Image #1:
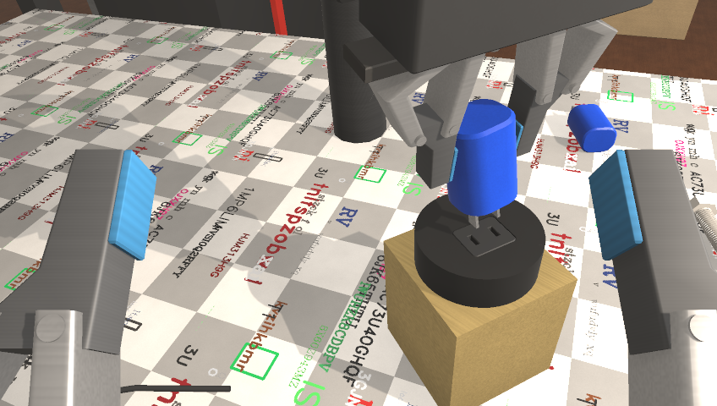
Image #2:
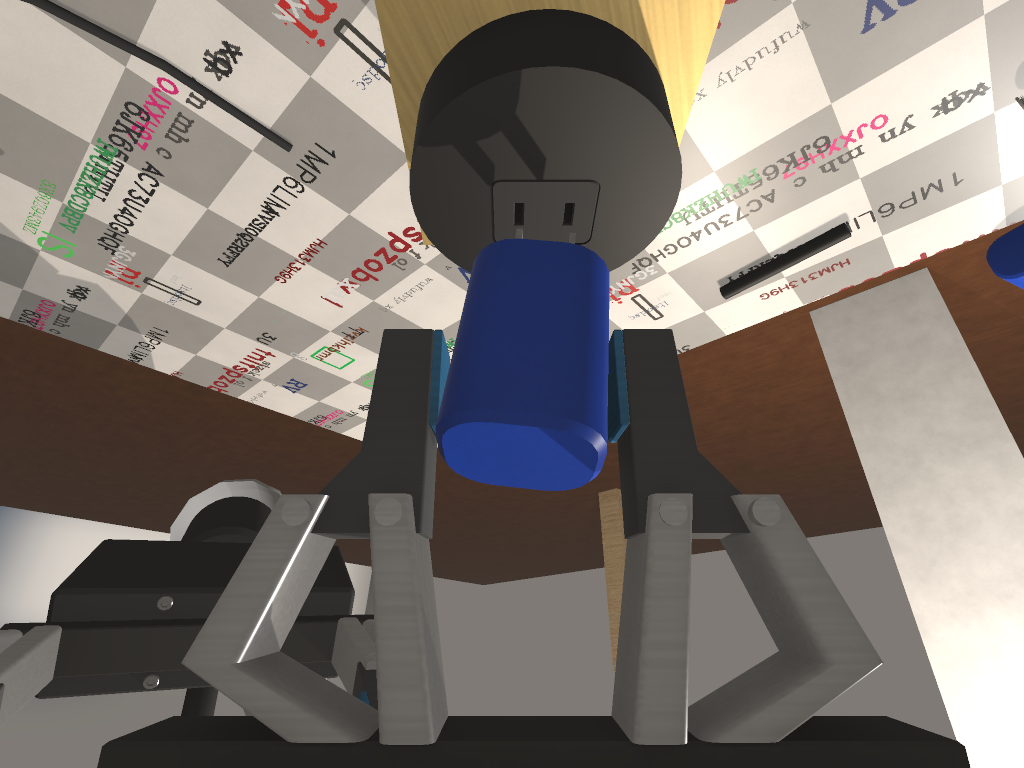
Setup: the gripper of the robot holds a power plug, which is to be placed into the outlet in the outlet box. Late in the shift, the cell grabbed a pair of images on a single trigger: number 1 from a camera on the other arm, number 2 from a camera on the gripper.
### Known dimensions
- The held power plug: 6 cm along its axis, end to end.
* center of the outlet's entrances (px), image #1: [483, 235]
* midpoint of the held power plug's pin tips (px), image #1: [484, 219]
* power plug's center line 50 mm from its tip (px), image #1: [477, 135]
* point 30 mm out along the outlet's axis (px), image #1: [489, 190]
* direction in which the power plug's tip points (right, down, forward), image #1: [0.21, 0.76, 0.61]
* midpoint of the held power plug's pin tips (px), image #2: [545, 240]
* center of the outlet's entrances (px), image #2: [543, 214]
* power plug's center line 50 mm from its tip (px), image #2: [524, 412]
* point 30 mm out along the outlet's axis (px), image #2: [547, 308]
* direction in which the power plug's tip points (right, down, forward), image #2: [0.12, -0.81, 0.57]
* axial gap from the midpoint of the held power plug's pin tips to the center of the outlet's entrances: 10.0 mm
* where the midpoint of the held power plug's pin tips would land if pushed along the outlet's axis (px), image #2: [544, 211]
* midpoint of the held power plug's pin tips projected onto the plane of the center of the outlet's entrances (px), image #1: [482, 234]
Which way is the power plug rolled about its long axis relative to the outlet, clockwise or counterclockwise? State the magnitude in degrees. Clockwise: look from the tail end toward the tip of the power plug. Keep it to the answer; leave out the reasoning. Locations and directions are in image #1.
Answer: counterclockwise, 0.1°
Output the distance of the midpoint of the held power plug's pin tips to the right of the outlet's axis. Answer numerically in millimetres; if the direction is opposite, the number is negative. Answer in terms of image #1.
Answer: -0.6
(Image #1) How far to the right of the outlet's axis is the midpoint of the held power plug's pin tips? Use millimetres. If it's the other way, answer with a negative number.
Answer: -0.6
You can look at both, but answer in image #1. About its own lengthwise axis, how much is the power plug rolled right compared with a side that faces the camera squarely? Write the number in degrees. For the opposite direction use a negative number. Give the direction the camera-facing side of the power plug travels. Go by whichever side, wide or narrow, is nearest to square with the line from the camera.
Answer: 33.2
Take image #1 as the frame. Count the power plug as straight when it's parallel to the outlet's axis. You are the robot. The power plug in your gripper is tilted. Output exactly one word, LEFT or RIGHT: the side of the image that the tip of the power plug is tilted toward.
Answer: RIGHT
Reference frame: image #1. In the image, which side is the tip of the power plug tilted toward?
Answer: Right
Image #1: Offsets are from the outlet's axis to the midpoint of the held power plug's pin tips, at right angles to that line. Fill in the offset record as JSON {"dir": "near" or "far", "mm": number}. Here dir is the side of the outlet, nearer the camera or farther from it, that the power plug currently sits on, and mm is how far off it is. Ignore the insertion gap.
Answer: {"dir": "far", "mm": 1.0}
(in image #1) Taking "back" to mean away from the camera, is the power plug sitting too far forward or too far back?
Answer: too far back
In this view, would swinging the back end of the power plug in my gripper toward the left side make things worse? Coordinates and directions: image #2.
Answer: Yes
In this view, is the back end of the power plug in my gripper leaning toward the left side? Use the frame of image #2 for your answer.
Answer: Yes
